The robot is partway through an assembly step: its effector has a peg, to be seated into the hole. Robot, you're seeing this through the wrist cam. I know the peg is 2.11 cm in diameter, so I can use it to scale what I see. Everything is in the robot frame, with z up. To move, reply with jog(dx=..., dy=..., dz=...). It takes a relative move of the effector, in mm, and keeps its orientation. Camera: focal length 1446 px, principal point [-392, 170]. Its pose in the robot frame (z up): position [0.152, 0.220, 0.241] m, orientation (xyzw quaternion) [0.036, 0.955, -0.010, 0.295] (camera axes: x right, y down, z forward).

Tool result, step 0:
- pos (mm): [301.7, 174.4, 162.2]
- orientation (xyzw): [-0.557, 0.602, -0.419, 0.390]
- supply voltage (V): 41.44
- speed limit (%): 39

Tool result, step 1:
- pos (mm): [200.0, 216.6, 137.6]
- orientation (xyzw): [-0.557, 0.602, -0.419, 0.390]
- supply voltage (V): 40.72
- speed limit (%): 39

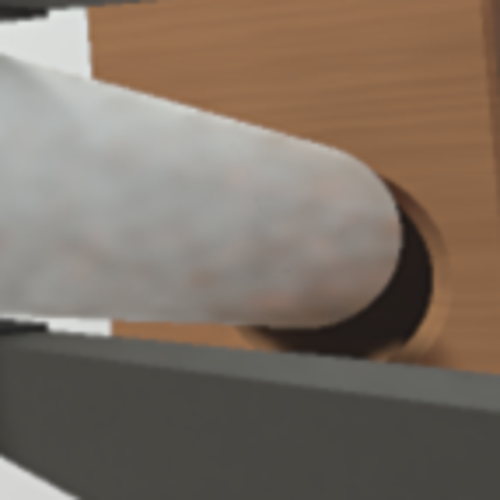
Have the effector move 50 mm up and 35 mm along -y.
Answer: jog(dx=0.0, dy=-35.0, dz=50.0)
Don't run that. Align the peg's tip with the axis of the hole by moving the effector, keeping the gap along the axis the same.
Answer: jog(dx=0.0, dy=5.5, dz=0.0)
